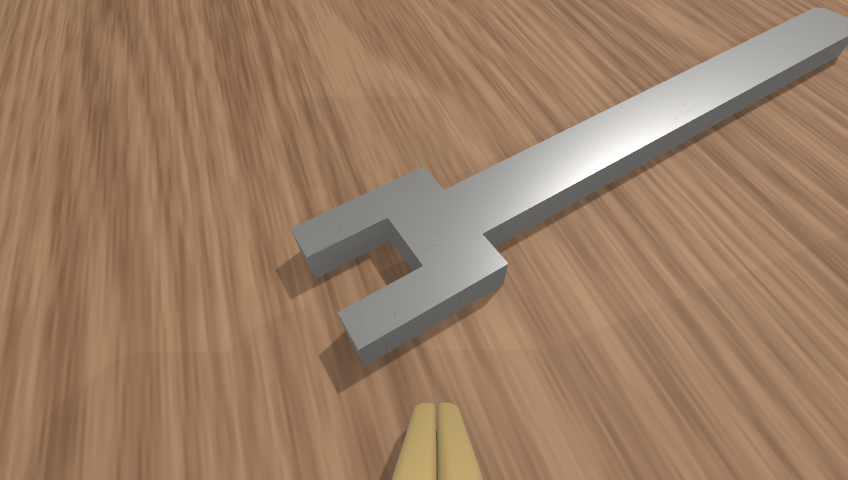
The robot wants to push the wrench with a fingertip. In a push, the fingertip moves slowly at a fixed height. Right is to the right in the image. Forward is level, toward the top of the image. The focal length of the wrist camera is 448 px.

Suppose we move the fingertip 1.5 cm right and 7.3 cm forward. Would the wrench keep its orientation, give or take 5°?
No.

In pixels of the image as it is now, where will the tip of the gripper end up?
(481, 173)

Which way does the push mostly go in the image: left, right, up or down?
up

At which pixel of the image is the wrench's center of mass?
(610, 144)

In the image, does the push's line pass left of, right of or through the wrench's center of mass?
Left of it

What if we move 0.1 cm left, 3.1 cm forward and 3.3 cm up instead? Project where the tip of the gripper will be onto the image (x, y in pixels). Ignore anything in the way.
(426, 211)
